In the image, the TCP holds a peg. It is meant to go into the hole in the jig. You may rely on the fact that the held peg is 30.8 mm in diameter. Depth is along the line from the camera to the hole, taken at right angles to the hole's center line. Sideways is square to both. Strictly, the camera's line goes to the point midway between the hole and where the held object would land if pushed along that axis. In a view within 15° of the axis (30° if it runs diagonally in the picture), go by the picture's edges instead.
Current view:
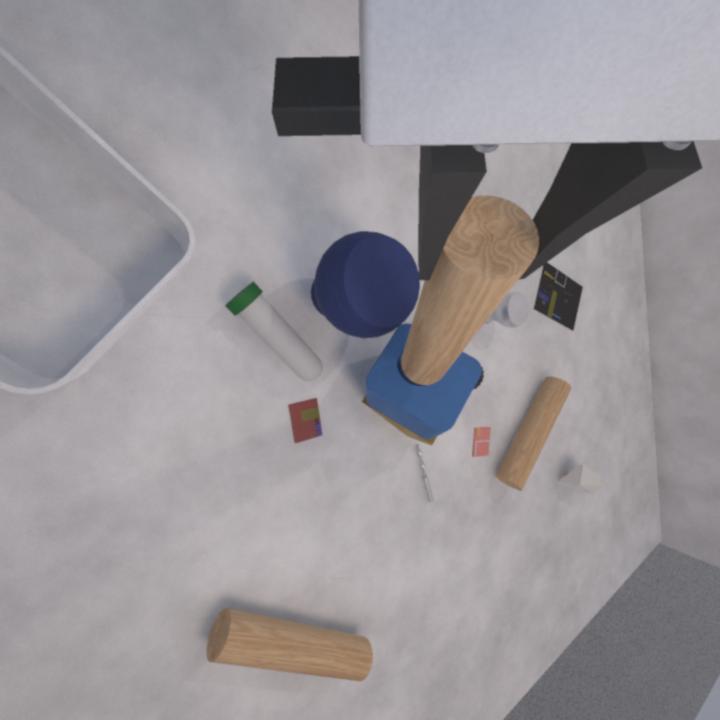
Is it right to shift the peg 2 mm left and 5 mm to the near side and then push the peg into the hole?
No. That move goes the wrong way. Move the peg 2 mm left and 5 mm to the far side. Then slide it straight in.

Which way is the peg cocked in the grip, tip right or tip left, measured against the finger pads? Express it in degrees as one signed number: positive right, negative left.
0
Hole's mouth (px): (419, 364)
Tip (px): (424, 362)
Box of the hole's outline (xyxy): [397, 342, 442, 385]
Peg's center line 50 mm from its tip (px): (438, 335)
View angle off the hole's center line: 19 deg
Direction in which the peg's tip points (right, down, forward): [0.01, 0.29, 0.96]
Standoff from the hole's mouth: 20 mm
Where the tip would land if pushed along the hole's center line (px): (419, 370)
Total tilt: 0 deg
